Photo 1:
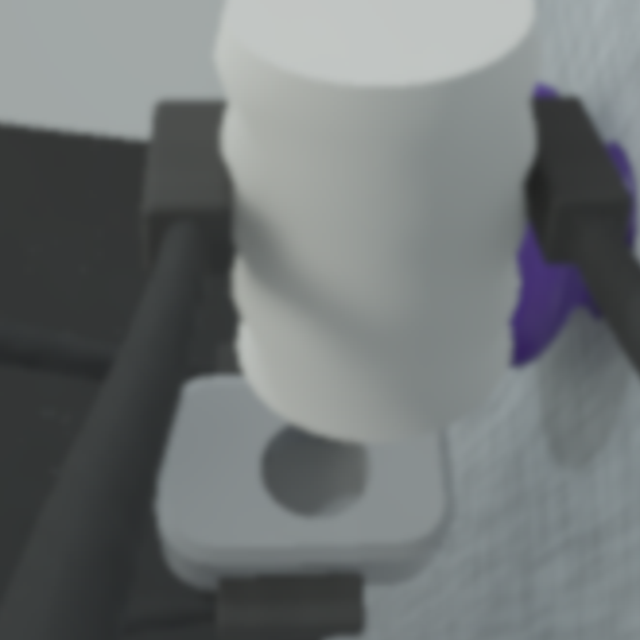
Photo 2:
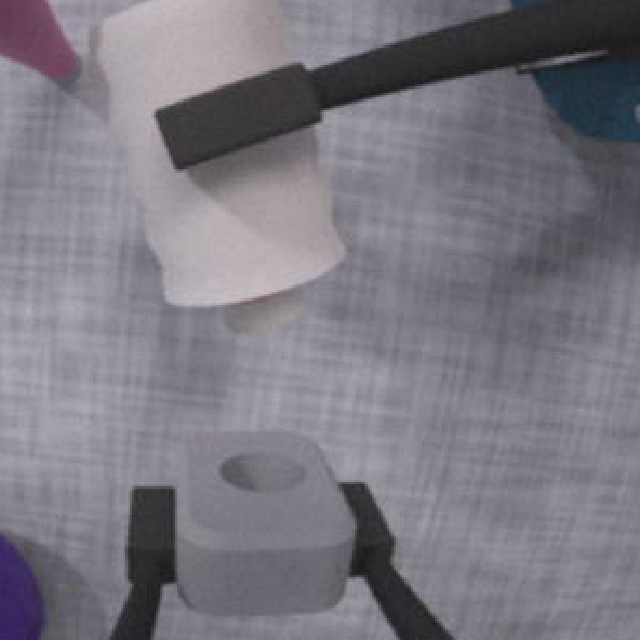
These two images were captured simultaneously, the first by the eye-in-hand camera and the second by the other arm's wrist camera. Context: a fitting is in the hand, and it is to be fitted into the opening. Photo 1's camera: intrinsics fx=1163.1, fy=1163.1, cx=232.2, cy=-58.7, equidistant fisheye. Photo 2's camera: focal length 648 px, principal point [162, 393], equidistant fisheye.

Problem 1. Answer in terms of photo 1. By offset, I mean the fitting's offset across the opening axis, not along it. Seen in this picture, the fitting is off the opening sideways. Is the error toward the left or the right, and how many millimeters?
Toward the right, 5.5 mm

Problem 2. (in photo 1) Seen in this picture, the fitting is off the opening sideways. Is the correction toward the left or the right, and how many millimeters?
Toward the left, 5.5 mm

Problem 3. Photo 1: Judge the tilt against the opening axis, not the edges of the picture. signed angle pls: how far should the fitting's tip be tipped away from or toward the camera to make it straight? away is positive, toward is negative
+15°

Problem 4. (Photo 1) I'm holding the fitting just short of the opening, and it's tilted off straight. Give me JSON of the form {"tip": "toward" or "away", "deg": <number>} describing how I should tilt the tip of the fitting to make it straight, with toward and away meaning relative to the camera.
{"tip": "away", "deg": 15}

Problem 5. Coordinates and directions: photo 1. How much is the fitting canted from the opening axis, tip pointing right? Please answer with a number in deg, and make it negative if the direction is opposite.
7

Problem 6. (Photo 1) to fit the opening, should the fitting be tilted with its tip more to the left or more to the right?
left
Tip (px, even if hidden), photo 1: [373, 387]
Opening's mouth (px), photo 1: [315, 467]
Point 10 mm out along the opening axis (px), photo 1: [320, 441]
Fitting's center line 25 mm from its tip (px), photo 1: [377, 241]
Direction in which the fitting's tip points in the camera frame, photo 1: [0.06, 0.89, 0.44]
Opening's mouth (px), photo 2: [262, 471]
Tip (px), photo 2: [266, 316]
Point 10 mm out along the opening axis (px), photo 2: [265, 422]
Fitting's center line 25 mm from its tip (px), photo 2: [230, 183]
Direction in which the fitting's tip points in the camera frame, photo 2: [0.29, 0.87, 0.39]
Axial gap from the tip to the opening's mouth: 28.4 mm
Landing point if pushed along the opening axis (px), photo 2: [260, 457]
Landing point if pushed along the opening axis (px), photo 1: [354, 467]

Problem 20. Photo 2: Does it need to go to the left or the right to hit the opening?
right

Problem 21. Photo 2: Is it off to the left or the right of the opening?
left

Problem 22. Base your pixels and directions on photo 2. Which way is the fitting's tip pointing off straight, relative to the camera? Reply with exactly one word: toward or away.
away

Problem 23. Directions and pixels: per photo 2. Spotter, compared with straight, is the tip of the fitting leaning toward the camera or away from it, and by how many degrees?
Away from the camera, 6°
